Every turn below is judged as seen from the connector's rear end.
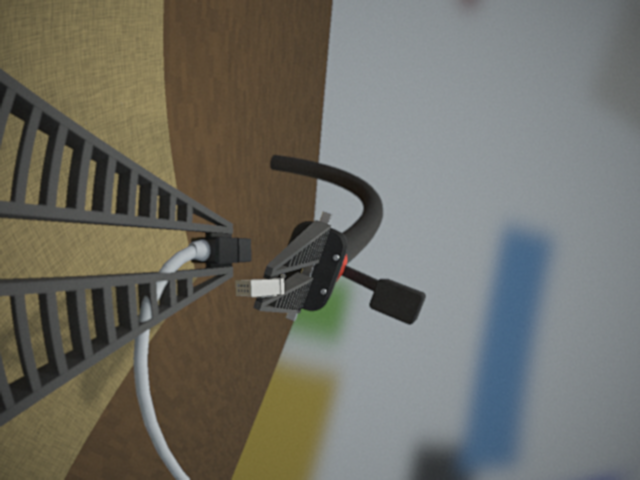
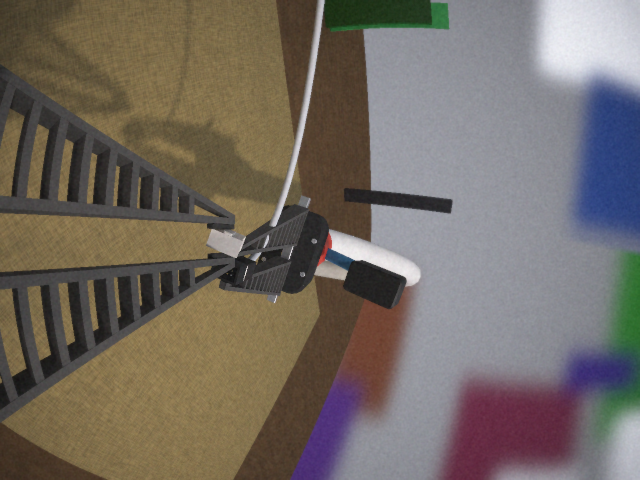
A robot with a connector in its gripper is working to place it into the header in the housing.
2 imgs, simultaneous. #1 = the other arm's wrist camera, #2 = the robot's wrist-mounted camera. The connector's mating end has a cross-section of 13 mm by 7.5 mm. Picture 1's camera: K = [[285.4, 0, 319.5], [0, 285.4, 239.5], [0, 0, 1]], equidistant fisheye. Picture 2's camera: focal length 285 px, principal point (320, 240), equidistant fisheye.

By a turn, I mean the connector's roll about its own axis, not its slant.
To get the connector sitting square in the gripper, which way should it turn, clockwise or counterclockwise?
counterclockwise

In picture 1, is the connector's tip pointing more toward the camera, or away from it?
toward

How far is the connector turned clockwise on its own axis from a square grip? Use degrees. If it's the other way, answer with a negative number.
22
